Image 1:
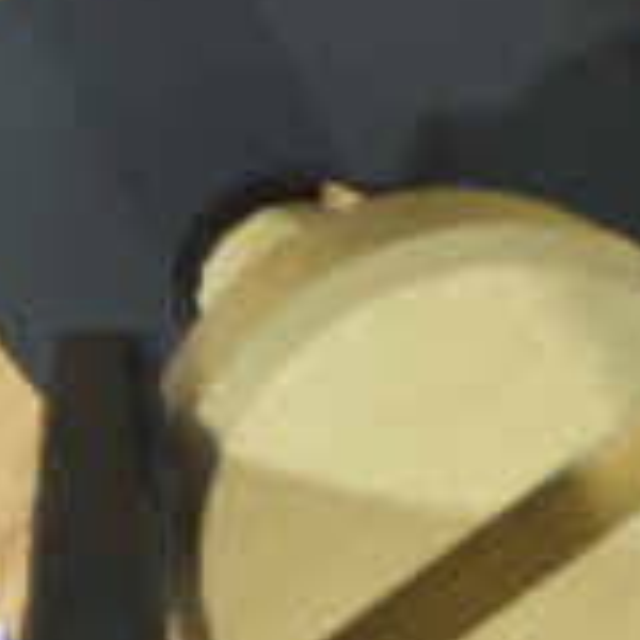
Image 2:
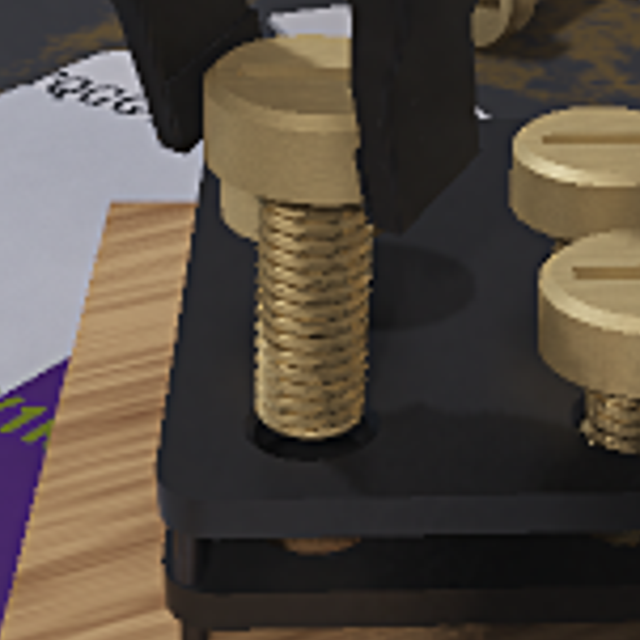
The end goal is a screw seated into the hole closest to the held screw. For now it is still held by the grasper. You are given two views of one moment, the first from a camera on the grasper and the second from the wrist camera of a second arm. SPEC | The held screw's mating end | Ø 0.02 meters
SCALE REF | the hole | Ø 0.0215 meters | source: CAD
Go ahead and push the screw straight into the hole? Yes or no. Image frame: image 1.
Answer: No. Swing the screw's back end 3° to the left, pivoting on its tip. Then slide it straight in.
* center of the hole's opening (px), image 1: (299, 289)
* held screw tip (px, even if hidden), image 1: (301, 299)
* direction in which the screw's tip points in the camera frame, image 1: [0.05, -0.17, 0.98]
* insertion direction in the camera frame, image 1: [0.11, -0.18, 0.98]
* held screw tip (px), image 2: (309, 411)
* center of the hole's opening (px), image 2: (311, 424)
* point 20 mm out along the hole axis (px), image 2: (309, 327)
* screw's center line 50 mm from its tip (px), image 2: (317, 161)
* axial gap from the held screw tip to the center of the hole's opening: 2.9 mm
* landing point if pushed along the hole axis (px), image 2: (310, 424)
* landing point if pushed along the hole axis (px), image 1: (298, 292)
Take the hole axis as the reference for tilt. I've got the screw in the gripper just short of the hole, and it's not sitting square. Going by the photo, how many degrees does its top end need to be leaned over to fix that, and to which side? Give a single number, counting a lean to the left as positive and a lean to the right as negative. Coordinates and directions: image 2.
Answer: 3°
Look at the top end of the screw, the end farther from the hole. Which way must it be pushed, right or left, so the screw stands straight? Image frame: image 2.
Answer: Left
